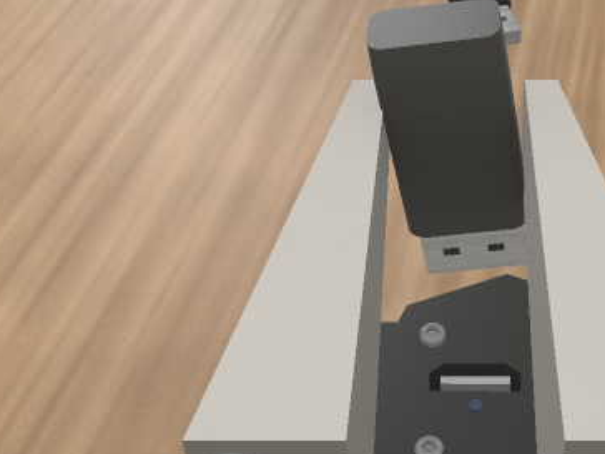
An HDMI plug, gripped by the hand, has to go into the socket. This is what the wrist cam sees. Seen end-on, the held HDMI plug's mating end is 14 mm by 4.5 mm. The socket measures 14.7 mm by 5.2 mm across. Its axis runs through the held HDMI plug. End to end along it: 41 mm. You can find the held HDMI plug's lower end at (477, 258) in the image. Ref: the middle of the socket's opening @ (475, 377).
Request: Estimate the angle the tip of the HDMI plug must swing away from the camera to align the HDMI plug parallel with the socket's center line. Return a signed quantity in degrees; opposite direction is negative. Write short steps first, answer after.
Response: If it were straight, the HDMI plug would be seen about 43° from end-on
It's seen about 43° from end-on
Its rear end leans 43 - 43 = 0°
So: 0
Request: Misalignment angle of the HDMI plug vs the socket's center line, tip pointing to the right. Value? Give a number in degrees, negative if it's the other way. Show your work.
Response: Tip at (477, 258)
30 mm back along its center line: (446, 95)
If it were straight, that would be at (480, 92)
The difference has a component of 33.5 px to the left
At about 7.94 px/mm, that's 33.5 / 7.94 = 4.2 mm
Its rear end leans asin(4.2 / 30) = 8° that way, so its tip points to the right
So: 8
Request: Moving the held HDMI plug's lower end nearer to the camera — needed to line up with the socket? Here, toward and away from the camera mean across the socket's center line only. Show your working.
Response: Tip at (477, 258), socket at (475, 377)
Gap along the axis ≈ 31.1 mm
Pushed straight in, it lands at (475, 396)
Its miss has a component of 19.4 px nearer to the camera
Scale that way ≈ 5.38 px/mm
Offset = 19.4 / 5.38 = 3.6 mm
So: No
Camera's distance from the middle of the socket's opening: 18.8 cm
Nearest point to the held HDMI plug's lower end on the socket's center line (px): (477, 239)
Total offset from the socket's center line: 3.6 mm
